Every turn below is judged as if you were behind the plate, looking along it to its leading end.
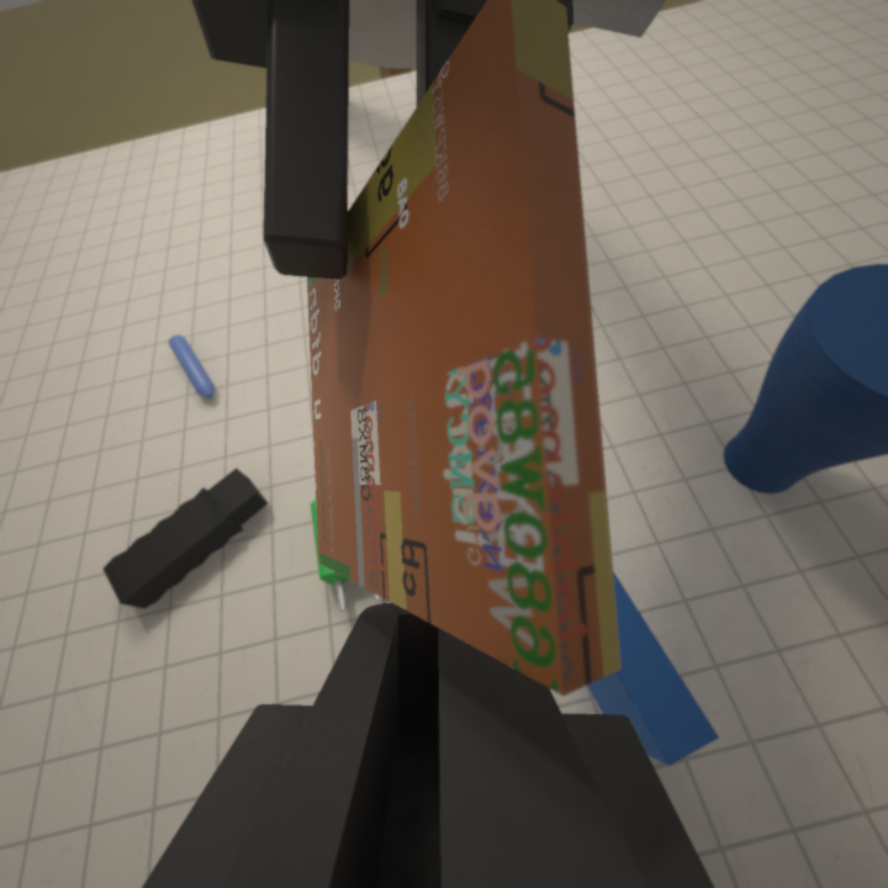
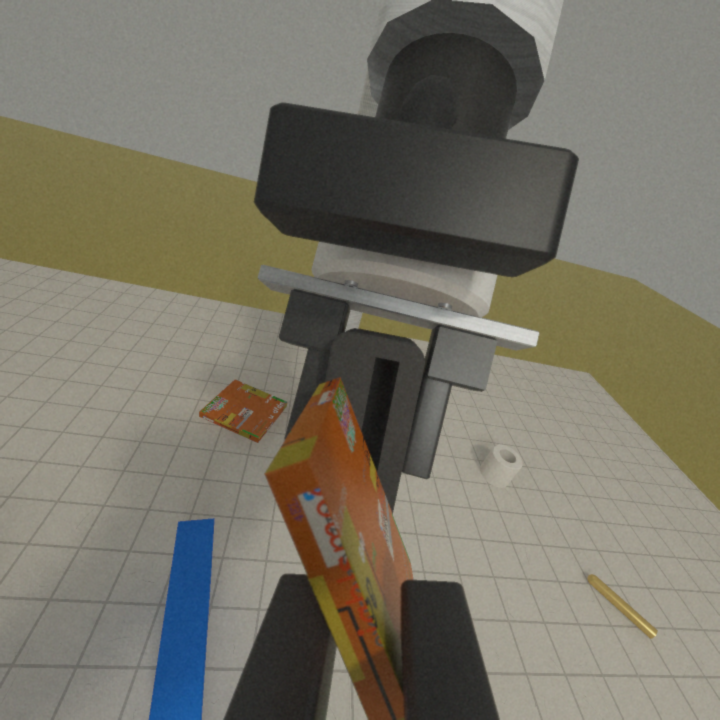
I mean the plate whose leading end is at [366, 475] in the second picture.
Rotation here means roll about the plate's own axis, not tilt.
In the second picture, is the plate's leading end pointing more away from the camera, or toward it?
Away
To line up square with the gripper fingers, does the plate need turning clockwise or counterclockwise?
Clockwise
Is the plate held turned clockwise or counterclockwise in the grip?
Counterclockwise
